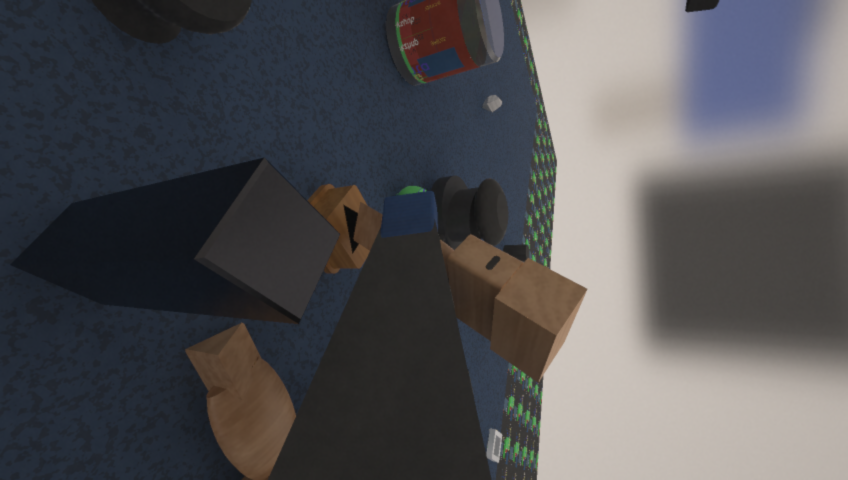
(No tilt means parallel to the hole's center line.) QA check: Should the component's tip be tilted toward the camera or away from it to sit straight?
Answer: The tip should be tilted 7° toward the camera.

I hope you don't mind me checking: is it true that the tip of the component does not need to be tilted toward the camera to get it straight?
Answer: No

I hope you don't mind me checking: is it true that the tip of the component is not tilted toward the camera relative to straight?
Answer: Yes

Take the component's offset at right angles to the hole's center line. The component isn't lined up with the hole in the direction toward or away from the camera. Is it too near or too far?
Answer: Too near

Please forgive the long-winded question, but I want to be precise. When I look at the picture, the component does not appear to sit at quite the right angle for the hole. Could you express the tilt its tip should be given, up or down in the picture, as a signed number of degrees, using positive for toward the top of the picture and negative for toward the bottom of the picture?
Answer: -28°

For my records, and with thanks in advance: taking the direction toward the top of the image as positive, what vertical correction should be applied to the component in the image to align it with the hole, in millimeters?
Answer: -2.8 mm

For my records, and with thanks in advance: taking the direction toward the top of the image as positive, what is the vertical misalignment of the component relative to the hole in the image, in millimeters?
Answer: +2.8 mm
